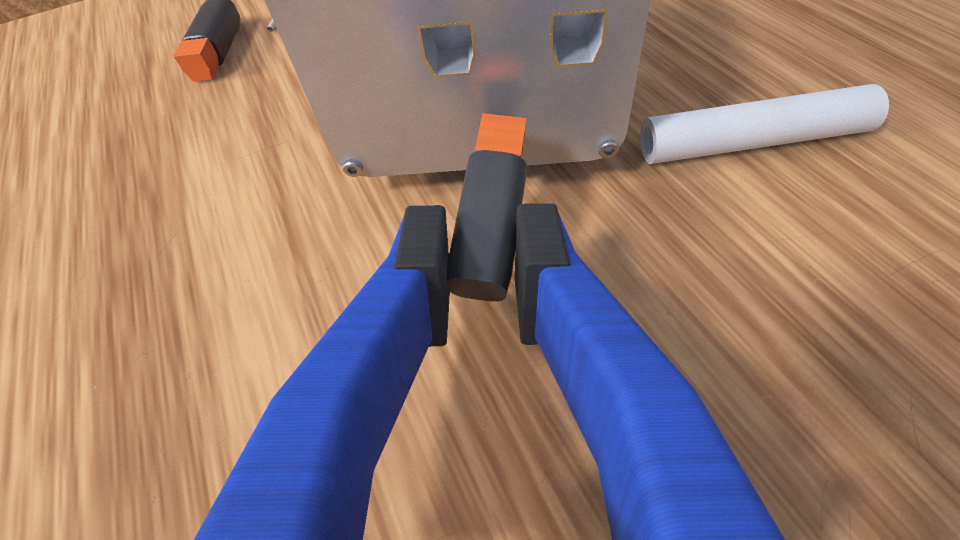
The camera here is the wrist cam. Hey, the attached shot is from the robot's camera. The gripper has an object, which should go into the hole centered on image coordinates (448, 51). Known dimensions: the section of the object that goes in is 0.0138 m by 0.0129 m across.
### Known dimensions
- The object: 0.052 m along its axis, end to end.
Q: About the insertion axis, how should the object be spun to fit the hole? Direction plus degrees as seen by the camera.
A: CCW 5°
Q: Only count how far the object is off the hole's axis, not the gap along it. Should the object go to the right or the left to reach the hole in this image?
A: The left
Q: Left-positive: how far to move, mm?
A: 16 mm
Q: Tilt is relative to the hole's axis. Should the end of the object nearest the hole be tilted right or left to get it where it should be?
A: left
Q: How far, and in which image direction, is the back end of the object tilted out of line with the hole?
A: 10° to the left
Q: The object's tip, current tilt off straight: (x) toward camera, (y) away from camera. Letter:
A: x
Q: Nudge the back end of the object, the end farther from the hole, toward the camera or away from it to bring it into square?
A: Toward the camera
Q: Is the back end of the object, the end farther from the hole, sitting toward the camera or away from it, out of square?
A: Away from it
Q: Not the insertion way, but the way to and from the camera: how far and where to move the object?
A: 21 mm closer to the camera
